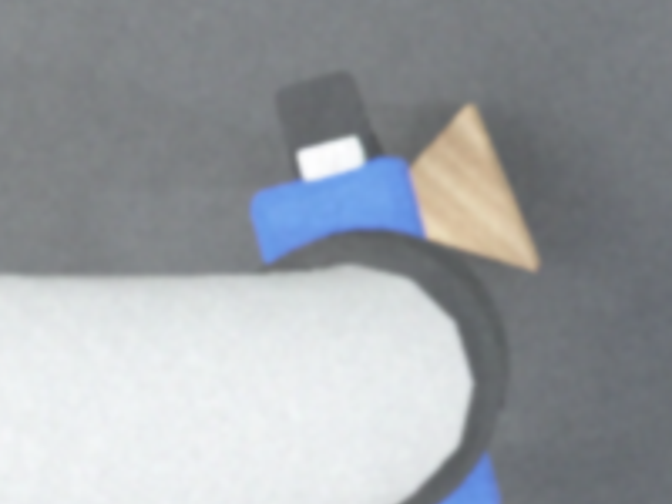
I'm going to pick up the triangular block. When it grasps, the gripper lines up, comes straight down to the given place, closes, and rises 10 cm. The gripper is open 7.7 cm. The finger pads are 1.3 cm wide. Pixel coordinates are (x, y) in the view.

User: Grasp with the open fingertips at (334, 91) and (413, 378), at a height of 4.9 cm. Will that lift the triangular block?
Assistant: No.
